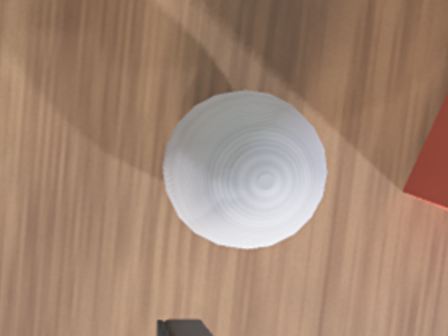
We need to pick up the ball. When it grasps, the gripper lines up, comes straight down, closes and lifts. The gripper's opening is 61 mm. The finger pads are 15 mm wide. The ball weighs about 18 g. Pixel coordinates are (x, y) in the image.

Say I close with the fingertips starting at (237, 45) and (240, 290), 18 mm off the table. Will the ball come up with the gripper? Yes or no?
Yes
